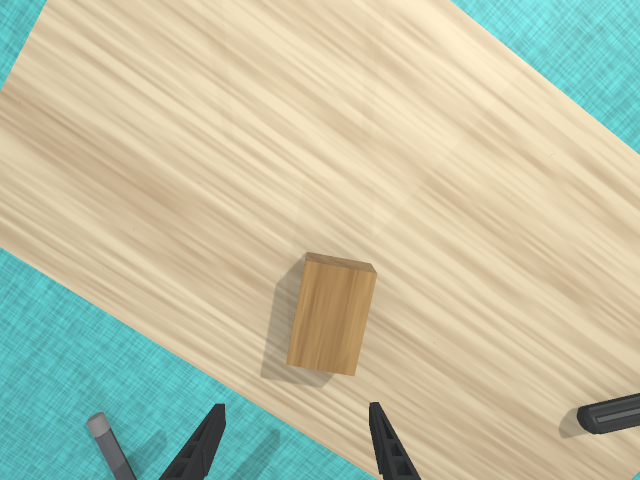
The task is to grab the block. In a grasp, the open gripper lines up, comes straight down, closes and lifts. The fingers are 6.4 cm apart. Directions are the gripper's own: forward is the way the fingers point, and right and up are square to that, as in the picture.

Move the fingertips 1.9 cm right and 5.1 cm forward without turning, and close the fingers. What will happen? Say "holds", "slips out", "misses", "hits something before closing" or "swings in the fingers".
holds

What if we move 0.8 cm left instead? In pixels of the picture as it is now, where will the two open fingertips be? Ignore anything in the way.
(206, 414) and (350, 413)

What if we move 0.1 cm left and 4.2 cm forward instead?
(243, 364) and (356, 363)
